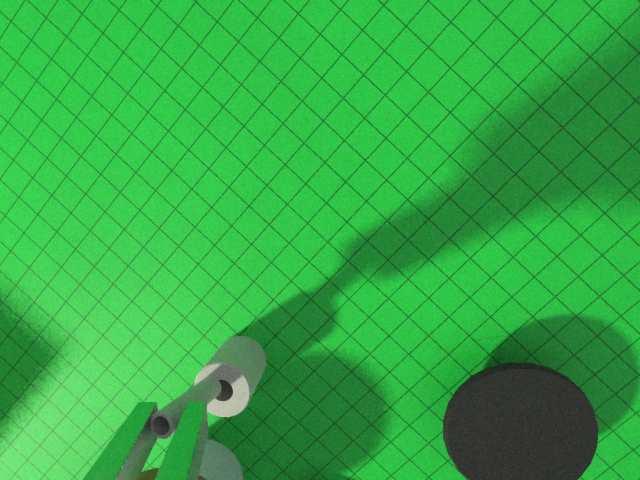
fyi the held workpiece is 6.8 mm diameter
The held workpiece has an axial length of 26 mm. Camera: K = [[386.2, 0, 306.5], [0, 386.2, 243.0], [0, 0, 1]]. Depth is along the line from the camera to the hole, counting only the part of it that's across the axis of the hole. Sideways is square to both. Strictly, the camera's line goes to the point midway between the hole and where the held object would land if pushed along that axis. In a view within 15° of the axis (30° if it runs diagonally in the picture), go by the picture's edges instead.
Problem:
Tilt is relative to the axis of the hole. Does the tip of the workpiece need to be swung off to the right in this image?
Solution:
No.
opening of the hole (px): (221, 390)
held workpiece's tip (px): (211, 386)
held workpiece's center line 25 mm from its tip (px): (162, 424)
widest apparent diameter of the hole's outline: 23 px
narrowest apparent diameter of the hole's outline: 20 px
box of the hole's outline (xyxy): [210, 379, 232, 401]
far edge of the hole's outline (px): (216, 399)
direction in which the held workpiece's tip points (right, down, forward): [0.25, -0.02, 0.97]
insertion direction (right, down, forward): [0.11, -0.14, 0.98]
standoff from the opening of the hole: 1 mm
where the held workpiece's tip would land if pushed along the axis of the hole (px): (212, 385)
